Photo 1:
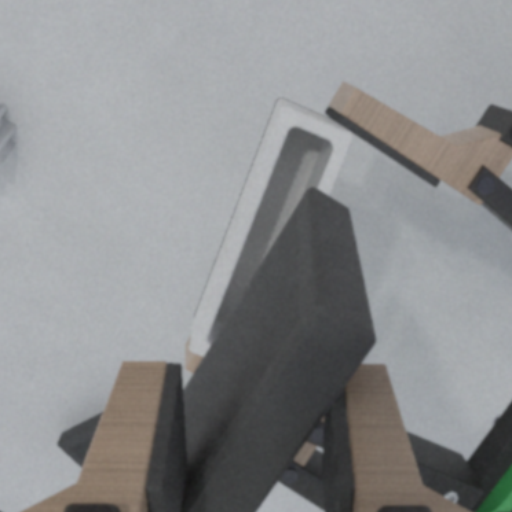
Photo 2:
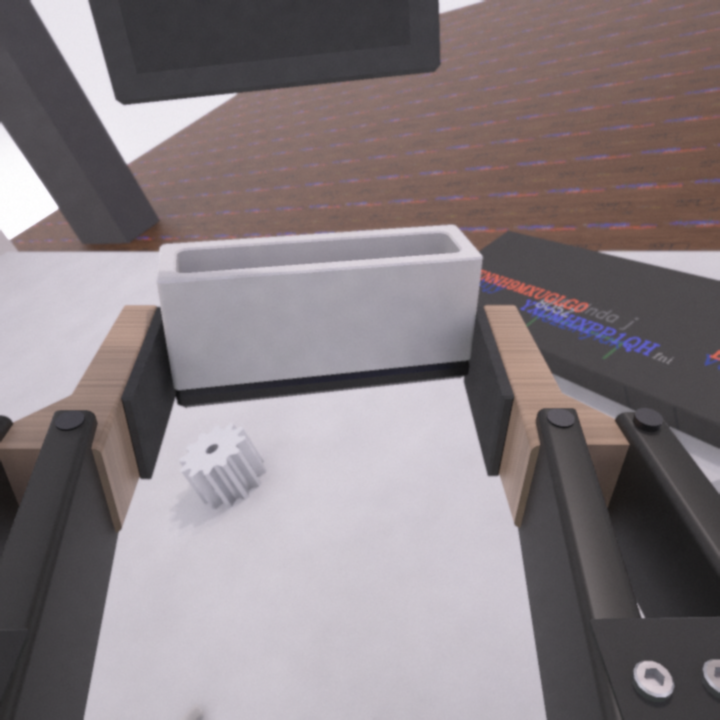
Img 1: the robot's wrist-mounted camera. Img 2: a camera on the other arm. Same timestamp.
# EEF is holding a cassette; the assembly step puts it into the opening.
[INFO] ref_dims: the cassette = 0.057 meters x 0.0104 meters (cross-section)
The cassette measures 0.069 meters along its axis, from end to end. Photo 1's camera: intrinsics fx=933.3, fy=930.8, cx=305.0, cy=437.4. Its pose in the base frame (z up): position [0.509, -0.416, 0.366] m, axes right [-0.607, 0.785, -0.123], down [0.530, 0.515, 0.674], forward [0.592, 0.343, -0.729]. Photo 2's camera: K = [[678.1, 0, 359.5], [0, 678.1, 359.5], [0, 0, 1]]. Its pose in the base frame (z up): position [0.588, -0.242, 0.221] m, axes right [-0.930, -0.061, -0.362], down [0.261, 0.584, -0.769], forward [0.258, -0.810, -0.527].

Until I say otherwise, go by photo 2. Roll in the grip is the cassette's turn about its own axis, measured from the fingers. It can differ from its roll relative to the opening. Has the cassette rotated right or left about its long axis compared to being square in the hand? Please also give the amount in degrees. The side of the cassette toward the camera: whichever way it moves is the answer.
Left, 30.3°
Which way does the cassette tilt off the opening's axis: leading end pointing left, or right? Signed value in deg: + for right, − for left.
+5.9
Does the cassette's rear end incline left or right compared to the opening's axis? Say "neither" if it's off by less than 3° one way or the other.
Left
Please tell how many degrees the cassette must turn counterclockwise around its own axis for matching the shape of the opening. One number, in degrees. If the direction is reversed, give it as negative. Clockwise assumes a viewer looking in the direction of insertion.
+8.9
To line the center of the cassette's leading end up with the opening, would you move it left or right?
Right
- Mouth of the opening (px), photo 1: [268, 247]
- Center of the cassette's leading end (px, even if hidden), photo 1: [261, 307]
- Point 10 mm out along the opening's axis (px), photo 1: [269, 256]
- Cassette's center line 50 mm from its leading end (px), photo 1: [252, 412]
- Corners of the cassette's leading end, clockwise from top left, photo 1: [311, 189], [346, 210], [216, 412], [184, 395]
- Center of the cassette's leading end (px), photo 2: [279, 84]
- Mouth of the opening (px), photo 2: [320, 250]
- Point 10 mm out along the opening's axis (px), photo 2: [318, 203]
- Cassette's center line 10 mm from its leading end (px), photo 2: [270, 22]
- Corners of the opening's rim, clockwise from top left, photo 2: [176, 249], [446, 230], [463, 251], [175, 273]
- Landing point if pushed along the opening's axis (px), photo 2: [288, 252]
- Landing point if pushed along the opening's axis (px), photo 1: [258, 271]
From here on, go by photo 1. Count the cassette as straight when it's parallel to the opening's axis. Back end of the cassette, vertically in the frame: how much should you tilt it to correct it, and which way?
5.1°, up
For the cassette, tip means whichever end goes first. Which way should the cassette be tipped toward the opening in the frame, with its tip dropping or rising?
dropping
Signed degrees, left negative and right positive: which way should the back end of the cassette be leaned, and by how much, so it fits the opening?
+3.0°
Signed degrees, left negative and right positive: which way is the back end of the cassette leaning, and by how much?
-3.0°
